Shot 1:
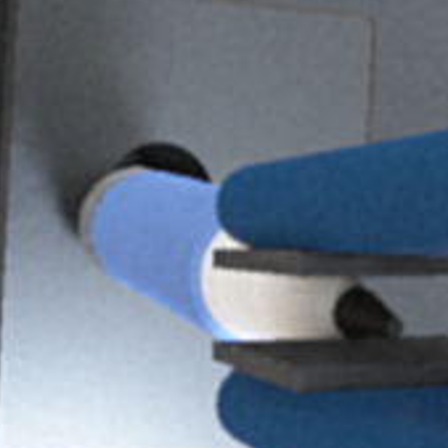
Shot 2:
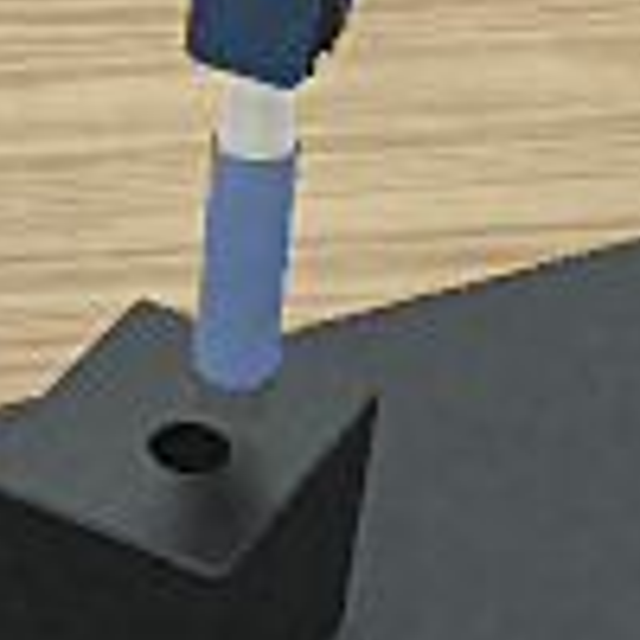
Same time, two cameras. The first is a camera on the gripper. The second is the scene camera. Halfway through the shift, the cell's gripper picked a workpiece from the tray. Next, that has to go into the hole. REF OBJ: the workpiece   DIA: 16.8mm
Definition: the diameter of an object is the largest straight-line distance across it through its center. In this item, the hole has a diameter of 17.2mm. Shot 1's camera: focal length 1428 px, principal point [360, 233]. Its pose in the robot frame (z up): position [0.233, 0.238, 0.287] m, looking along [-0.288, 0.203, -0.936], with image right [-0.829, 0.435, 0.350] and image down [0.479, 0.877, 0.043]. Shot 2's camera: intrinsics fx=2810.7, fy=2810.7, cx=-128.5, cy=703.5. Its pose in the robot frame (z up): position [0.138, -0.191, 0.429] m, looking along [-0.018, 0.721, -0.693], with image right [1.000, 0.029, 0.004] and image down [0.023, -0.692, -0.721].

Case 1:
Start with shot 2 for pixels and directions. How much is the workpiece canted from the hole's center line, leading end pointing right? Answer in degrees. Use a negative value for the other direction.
1
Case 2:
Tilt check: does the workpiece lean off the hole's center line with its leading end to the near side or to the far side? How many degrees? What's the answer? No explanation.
Near side, 4°
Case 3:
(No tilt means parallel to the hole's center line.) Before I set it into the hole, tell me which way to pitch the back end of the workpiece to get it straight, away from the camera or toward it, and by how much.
Toward the camera by 4°
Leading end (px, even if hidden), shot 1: [134, 224]
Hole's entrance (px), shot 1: [160, 196]
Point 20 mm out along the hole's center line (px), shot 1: [190, 199]
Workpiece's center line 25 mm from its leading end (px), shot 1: [180, 242]
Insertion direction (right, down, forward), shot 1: [-0.35, -0.04, 0.94]
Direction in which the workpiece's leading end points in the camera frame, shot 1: [-0.39, -0.10, 0.92]
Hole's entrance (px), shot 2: [189, 447]
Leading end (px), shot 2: [230, 403]
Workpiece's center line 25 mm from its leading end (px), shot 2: [240, 297]
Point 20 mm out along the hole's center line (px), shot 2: [197, 369]
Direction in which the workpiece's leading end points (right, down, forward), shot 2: [0.00, 0.77, 0.64]
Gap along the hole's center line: 11 mm
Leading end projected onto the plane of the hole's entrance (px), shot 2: [225, 446]
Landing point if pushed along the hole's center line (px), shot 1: [120, 222]
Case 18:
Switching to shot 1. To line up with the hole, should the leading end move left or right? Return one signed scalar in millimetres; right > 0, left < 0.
6
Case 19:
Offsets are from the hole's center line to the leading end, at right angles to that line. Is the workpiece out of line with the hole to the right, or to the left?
left
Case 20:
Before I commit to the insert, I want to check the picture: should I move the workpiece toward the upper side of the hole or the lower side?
Move it toward the upper side in the picture.
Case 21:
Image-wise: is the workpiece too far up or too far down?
Too far down
